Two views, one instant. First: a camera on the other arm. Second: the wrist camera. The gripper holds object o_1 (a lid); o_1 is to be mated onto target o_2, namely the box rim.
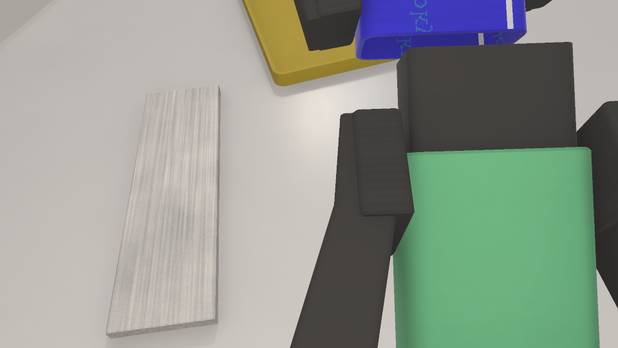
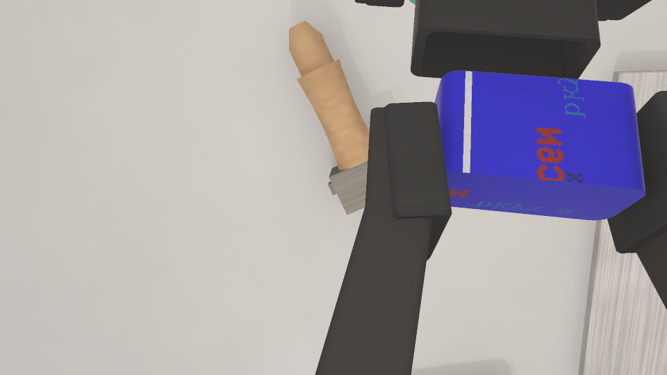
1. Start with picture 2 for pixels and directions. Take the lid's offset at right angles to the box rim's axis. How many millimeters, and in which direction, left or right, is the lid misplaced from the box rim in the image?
4.7 mm, right

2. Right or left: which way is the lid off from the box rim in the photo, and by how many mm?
Right, 4.7 mm

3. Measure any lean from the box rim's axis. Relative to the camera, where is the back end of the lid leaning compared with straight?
Away from the camera

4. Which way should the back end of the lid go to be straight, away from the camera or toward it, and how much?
Toward the camera, 2 degrees.

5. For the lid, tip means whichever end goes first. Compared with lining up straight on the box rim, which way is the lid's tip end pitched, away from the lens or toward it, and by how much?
Toward the lens, 2°

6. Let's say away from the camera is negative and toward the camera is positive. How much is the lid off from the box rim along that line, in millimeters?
-8.6 mm
